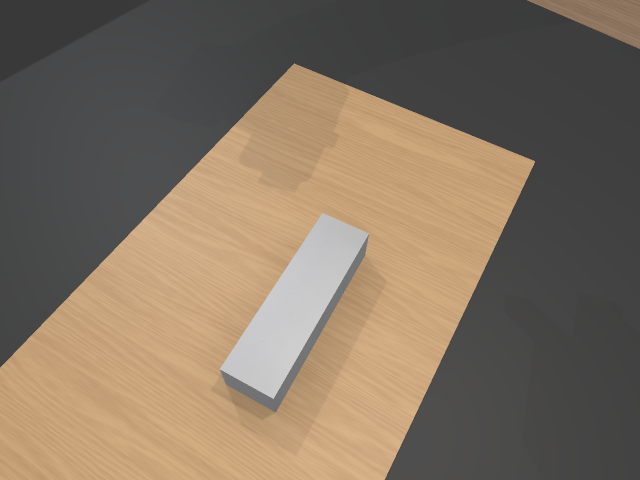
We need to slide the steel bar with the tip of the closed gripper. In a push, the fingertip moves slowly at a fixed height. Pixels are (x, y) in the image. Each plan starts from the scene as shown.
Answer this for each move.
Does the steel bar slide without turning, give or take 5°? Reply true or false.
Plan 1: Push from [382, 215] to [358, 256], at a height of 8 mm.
true
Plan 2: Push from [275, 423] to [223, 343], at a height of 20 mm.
false
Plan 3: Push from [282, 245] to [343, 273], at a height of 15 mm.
false
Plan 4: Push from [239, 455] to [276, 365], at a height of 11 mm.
true
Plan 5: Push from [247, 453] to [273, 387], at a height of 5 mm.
true
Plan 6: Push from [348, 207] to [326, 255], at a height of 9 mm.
true
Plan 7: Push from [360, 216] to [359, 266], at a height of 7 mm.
false
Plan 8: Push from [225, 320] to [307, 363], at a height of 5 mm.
false
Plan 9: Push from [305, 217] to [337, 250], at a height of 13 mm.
false
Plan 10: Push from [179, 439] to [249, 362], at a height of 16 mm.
true
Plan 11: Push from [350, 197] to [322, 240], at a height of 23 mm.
true
